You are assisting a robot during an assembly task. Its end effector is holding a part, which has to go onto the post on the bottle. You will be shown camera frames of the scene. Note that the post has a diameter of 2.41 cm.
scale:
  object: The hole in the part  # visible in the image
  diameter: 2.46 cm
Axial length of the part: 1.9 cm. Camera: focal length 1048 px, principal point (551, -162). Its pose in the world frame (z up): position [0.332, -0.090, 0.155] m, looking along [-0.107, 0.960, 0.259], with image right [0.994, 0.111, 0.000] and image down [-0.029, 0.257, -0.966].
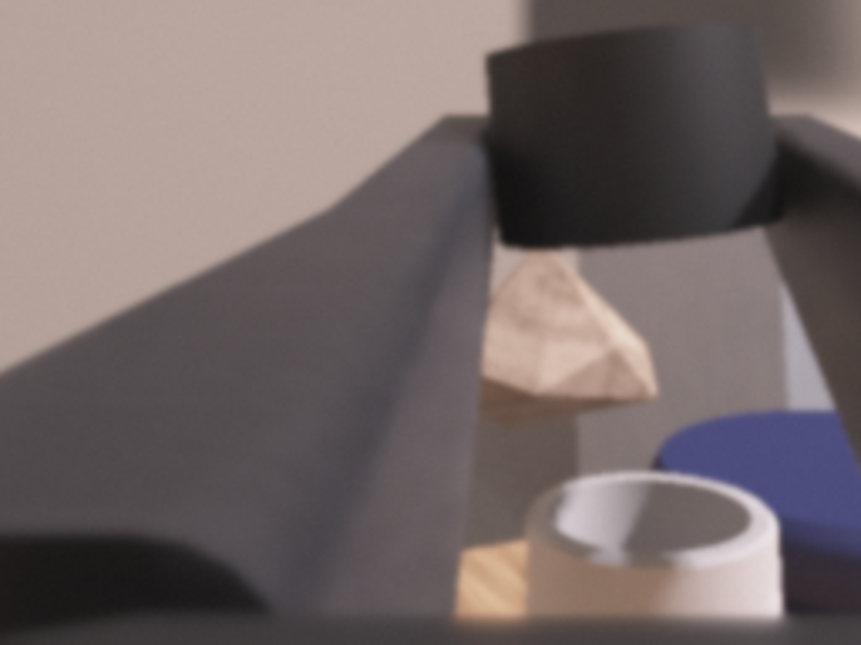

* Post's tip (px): (649, 512)
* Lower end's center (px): (641, 231)
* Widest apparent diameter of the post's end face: 238 px
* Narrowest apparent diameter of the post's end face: 86 px
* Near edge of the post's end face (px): (650, 560)
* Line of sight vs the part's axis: 85 degrees
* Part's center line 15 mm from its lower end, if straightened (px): (638, 78)
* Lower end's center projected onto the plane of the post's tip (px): (648, 527)
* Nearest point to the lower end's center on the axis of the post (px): (643, 227)
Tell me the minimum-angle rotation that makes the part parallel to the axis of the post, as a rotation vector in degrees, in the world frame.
[1, 6, 0]
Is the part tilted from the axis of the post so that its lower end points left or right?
Right
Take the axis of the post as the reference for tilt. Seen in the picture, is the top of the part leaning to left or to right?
left
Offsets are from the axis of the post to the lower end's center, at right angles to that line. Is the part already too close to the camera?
Yes
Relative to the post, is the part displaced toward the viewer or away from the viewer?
Toward the viewer
